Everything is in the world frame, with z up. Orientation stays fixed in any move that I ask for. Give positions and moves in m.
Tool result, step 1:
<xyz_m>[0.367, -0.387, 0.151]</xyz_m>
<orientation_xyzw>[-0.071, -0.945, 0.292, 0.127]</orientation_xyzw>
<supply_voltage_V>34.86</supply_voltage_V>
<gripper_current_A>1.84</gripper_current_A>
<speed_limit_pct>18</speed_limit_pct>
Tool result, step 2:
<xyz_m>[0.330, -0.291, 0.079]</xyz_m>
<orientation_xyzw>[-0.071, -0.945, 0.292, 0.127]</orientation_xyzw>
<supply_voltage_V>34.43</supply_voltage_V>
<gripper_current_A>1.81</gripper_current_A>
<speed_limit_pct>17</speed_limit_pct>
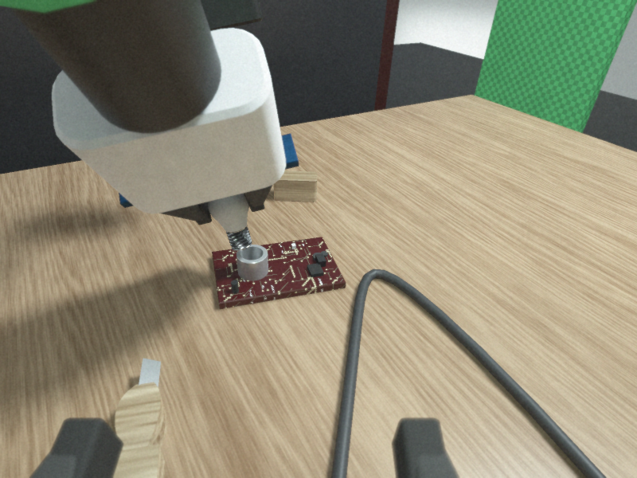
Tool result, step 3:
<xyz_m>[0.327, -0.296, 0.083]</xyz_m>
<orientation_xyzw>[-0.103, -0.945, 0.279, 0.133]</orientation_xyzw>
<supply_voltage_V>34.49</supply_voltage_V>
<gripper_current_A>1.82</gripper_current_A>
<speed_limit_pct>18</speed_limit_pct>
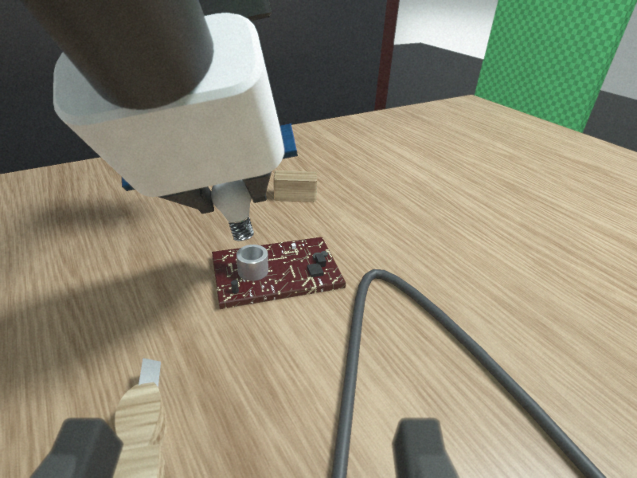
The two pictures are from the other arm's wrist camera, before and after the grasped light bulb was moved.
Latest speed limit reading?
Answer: 18%

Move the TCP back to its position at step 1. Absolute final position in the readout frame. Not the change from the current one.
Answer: [0.367, -0.387, 0.151]

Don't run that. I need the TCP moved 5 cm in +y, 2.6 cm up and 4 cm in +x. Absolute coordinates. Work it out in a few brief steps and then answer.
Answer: Now at [0.327, -0.296, 0.083]
Move by [0.040, 0.050, 0.026]
x: 0.327 + 0.040 = 0.367
y: -0.296 + 0.050 = -0.246
z: 0.083 + 0.026 = 0.109
Answer: [0.367, -0.246, 0.109]
